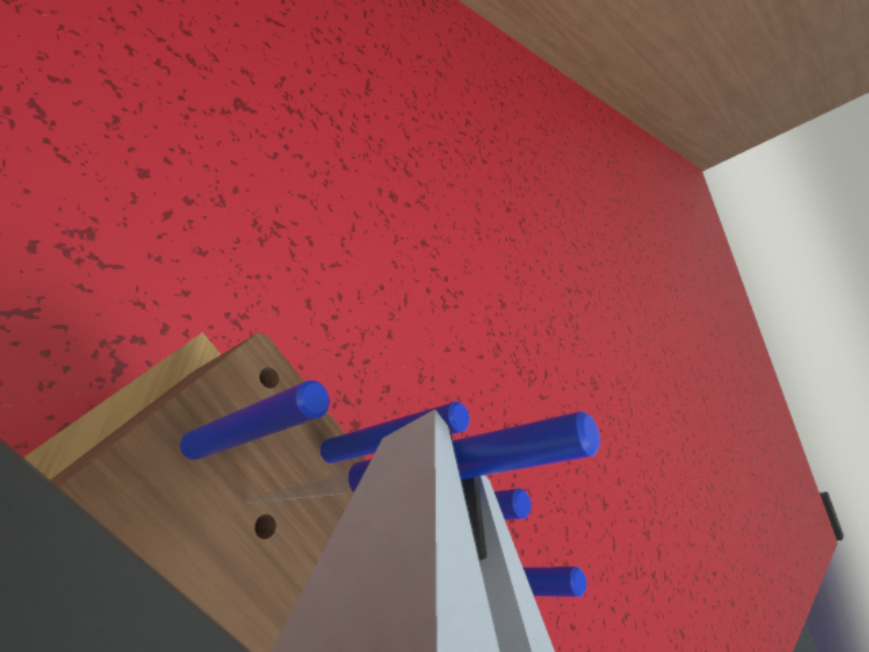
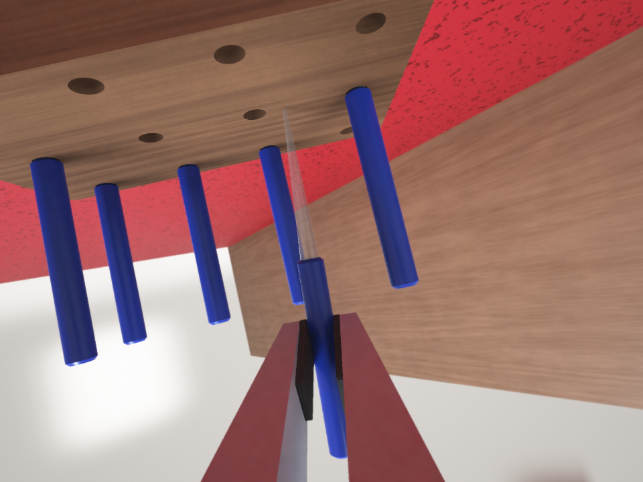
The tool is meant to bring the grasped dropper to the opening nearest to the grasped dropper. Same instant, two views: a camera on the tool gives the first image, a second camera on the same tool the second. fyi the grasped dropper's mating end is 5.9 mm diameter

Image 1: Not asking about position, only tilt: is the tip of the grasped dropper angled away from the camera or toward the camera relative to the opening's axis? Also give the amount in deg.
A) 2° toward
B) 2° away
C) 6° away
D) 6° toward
D
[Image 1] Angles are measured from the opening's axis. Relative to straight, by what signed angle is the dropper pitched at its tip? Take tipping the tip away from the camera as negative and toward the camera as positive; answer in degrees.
+6°
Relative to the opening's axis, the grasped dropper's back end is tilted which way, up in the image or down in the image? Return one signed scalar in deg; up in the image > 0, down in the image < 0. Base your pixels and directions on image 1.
0
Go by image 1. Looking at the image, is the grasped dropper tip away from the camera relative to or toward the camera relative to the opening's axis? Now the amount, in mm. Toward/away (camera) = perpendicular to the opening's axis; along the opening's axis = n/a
Toward, 5 mm
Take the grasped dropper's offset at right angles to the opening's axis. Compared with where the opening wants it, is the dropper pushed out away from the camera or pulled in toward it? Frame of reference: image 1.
Pulled in
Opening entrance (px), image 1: (265, 526)
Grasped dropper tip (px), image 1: (247, 501)
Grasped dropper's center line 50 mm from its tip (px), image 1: (366, 477)
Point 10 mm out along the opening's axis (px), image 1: (283, 524)
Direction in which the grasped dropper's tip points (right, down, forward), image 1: [-0.77, 0.30, 0.56]
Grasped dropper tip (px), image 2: (284, 109)
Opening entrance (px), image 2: (254, 114)
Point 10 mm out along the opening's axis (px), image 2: (261, 145)
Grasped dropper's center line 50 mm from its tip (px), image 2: (311, 267)
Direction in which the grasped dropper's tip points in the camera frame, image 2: [-0.17, -0.99, -0.01]
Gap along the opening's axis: 0 mm
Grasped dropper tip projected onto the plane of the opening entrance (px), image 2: (284, 109)
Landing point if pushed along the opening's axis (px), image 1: (247, 501)
